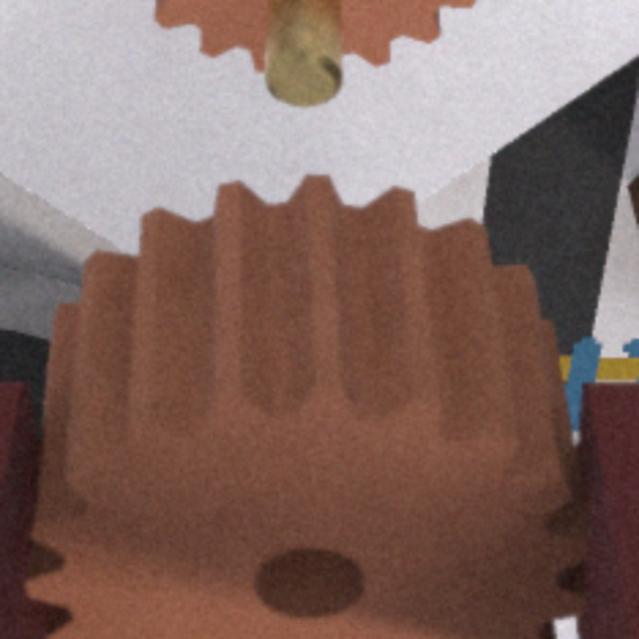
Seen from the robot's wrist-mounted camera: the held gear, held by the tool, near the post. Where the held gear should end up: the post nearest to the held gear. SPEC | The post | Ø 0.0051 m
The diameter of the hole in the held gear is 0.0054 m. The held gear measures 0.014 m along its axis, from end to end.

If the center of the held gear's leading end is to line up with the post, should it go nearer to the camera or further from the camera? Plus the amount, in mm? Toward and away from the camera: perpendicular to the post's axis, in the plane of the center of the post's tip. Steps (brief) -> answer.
Leading end at (301, 363), post at (303, 85)
Gap along the axis ≈ 22.8 mm
Pushed straight on, it lands at (303, 74)
Its miss has a component of 11.3 px nearer to the camera
Scale that way ≈ 11.33 px/mm
Offset = 11.3 / 11.33 = 1.0 mm
=> 1.0 mm further

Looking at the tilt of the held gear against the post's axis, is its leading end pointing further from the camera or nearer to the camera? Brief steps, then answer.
If it were straight, the held gear would be seen about 52° from end-on
It's seen about 48° from end-on
Its tail end leans 52 - 48 = 4° nearer to the camera, so its leading end points further from the camera
=> further

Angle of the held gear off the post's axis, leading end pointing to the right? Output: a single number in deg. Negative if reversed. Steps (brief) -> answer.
Leading end at (301, 363)
10 mm back along its center line: (306, 515)
If it were straight, that would be at (299, 524)
The difference has a component of 6.9 px to the right
At about 19.85 px/mm, that's 6.9 / 19.85 = 0.3 mm
Its tail end leans asin(0.3 / 10) = 2° that way, so its leading end points to the left
=> -2
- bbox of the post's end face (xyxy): [273, 63, 334, 107]
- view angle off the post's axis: 44 deg
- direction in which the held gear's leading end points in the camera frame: [0.01, -0.54, 0.84]
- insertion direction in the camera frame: [0.04, -0.60, 0.80]
